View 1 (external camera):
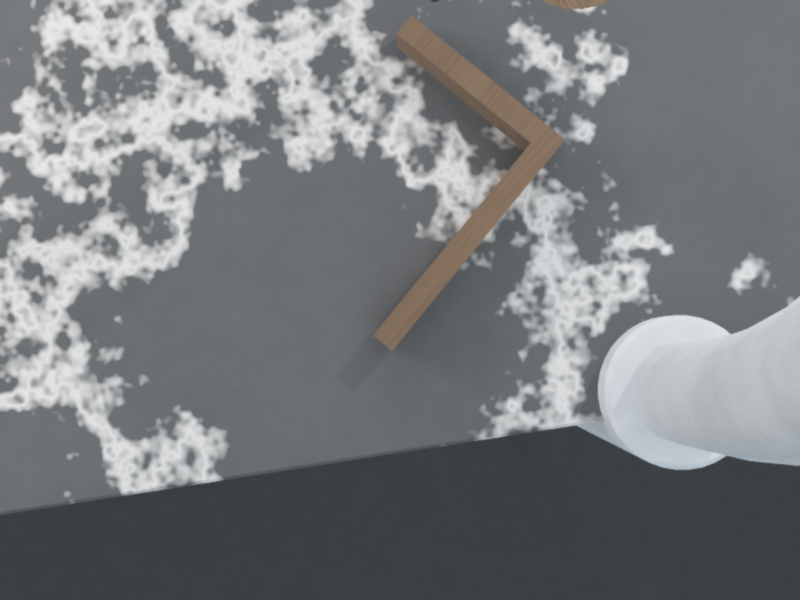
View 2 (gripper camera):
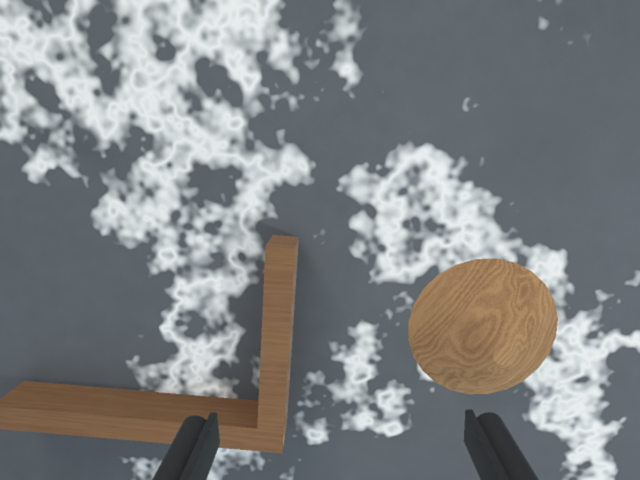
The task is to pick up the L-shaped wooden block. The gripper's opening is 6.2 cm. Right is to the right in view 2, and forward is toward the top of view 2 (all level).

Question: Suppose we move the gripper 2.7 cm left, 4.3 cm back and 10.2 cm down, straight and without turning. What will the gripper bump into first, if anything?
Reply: Nothing

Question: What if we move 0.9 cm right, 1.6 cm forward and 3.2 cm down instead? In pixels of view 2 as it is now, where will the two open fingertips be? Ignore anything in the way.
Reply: (272, 317) and (465, 313)
